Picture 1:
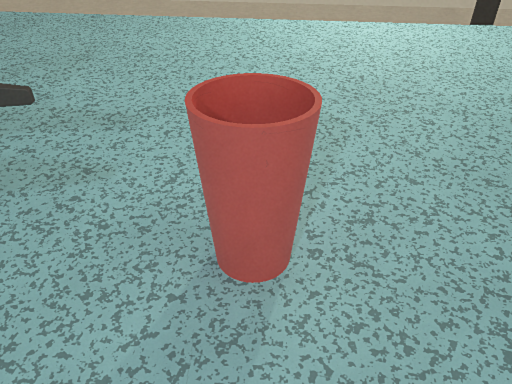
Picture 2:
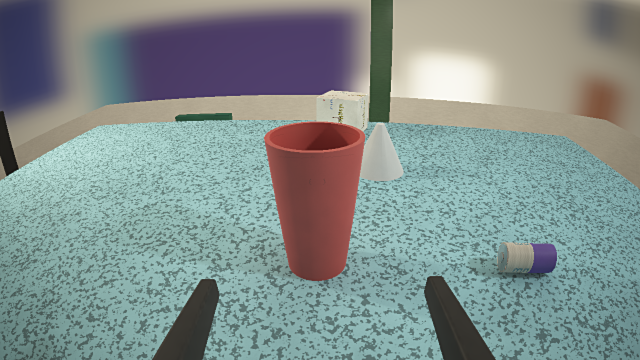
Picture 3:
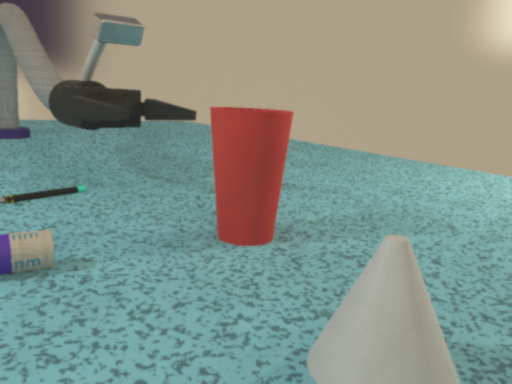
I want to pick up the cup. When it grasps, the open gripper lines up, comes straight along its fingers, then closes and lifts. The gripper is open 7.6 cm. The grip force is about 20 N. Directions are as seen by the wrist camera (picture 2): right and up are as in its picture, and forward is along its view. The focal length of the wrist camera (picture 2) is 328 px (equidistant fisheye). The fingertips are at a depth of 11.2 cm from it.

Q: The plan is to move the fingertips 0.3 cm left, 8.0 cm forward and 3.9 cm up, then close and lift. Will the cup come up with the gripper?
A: No.
